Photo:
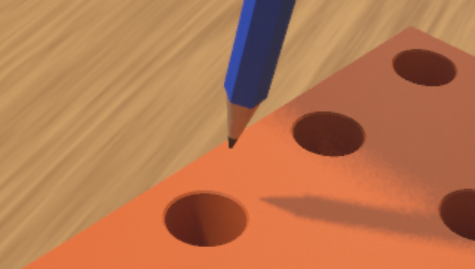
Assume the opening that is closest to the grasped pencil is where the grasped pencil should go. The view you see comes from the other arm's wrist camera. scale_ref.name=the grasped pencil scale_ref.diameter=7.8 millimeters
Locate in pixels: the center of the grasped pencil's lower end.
(230, 147)
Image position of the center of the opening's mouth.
(206, 217)
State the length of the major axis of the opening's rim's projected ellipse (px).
82
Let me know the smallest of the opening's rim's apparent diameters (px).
53
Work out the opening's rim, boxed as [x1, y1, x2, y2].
[165, 191, 246, 245]
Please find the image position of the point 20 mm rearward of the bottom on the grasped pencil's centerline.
(248, 80)
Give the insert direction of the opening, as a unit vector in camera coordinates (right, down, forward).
[-0.15, 0.76, 0.63]
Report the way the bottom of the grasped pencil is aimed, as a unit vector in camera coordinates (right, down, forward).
[-0.29, 0.54, 0.79]
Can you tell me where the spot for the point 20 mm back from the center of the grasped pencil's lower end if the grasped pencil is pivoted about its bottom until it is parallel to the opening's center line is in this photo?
(235, 56)
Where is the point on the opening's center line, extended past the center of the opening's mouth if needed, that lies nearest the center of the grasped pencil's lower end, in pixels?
(208, 157)
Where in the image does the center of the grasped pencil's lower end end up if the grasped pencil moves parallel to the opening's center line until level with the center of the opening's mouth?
(227, 206)
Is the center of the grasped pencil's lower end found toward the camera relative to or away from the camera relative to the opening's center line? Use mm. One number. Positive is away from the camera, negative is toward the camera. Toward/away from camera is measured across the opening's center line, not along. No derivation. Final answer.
3.6
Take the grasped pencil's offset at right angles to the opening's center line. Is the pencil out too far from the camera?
Yes
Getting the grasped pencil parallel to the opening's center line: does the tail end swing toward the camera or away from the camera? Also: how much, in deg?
17° away
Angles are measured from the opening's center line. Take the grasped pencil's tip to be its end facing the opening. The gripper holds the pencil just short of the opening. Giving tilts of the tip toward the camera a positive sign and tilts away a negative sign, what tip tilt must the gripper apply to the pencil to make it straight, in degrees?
+17°
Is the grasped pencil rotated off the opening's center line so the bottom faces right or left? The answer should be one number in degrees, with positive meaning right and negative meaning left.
-7
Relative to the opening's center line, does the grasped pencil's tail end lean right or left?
Right
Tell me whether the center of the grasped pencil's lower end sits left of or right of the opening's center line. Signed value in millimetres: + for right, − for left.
4.0
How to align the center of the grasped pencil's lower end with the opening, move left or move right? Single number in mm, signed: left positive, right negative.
4.0
